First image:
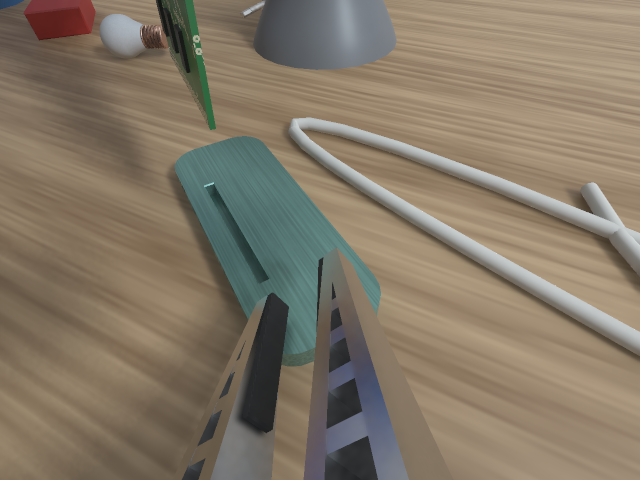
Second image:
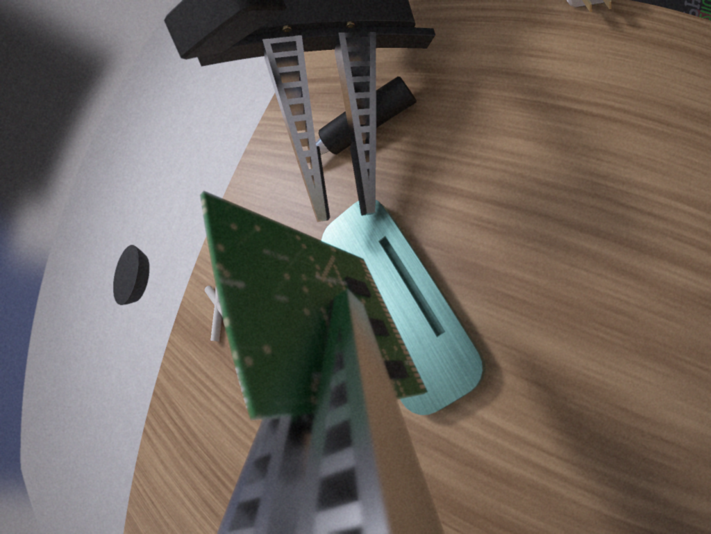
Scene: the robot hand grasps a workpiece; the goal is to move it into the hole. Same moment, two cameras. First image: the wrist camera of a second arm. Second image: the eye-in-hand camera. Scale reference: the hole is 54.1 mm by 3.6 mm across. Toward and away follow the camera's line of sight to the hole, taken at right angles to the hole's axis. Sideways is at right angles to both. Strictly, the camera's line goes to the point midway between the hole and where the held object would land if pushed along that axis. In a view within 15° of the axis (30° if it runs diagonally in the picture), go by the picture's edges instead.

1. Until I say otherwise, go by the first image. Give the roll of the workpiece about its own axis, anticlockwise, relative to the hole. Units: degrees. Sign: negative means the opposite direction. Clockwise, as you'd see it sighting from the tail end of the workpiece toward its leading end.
-3
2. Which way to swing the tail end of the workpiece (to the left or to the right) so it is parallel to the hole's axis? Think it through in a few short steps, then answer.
Leading end at (190, 88)
20 mm back along its center line: (174, 15)
If it were straight, that would be at (168, 15)
The difference has a component of 5.8 px to the right
At about 3.82 px/mm, that's 5.8 / 3.82 = 1.5 mm
Its tail end leans asin(1.5 / 20) = 4° that way, so its leading end points to the left
Final answer: Left
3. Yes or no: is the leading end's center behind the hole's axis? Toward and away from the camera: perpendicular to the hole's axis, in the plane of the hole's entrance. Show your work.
The first image: leading end at (190, 88), hole at (233, 226)
The second image: leading end at (392, 322), hole at (409, 283)
Let g be the gap along the axis, d the offset away from the first image's camera, and s the offset to the right in the first image
s ≈ -0.3 mm
In the first image it looks 45.0 mm out along the axis: 0.72 g + 0.69 d = 45.0
In the second image it looks -0.9 mm out along the axis: 0.42 g - 0.73 d + 0.54 s = -0.9
Solving: g = 39.7 mm, d = 23.8 mm
Final answer: Yes
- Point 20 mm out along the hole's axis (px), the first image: (219, 181)
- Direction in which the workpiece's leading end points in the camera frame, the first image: [-0.06, 0.67, 0.74]
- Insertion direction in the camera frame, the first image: [0.02, 0.67, 0.74]
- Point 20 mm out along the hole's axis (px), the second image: (391, 273)
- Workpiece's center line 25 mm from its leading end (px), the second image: (348, 313)
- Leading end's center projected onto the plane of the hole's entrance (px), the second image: (430, 331)
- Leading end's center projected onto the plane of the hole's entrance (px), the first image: (220, 186)
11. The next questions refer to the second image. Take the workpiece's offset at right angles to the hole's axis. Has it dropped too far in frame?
Yes
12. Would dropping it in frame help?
No
